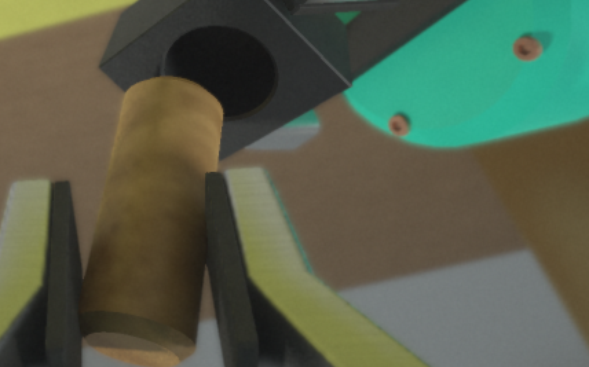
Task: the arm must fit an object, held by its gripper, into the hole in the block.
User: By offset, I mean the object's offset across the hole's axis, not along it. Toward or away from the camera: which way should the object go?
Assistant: Toward the camera
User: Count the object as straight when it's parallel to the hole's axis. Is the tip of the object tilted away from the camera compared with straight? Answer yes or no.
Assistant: no
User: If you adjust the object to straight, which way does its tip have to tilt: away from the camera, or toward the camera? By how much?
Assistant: Away from the camera, 19 degrees
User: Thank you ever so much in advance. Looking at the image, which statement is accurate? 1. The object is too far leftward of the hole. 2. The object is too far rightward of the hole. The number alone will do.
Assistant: 1
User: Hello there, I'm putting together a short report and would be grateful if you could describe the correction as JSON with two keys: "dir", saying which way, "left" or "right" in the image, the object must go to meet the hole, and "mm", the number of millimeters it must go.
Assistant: {"dir": "right", "mm": 6.4}
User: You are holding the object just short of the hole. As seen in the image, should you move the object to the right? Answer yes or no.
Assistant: Yes
